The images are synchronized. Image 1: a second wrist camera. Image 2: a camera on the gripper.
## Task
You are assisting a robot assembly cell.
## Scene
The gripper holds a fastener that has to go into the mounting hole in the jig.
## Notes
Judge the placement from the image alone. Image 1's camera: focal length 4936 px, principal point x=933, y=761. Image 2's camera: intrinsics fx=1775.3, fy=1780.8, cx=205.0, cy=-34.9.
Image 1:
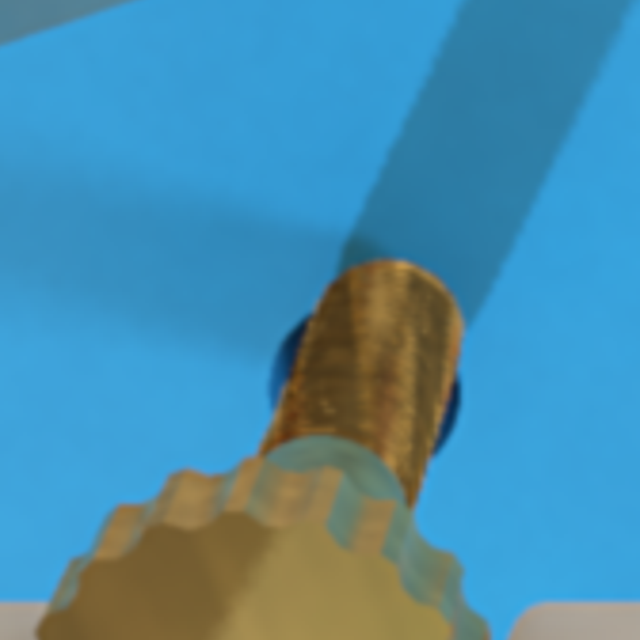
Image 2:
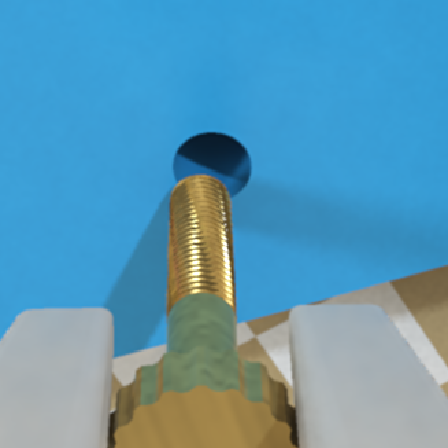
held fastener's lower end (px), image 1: x=389, y=329
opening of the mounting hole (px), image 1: x=364, y=391
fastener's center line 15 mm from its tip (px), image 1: x=337, y=477
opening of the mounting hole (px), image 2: x=212, y=167
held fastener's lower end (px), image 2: x=200, y=200
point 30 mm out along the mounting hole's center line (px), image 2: x=204, y=397
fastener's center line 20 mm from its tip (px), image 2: x=201, y=335
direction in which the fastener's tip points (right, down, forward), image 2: [-0.01, -0.34, 0.94]
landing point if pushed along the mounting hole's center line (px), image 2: x=200, y=193
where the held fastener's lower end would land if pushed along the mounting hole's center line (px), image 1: x=391, y=320
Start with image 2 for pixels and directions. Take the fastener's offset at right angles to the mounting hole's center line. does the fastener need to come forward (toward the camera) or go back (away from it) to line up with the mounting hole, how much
forward, 2 mm
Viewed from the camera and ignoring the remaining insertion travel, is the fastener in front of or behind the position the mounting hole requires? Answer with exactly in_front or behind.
behind
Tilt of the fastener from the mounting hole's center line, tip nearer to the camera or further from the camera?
further
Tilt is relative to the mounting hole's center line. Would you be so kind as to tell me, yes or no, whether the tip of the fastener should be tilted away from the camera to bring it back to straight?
No
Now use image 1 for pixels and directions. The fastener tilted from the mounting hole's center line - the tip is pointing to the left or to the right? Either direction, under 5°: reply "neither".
neither
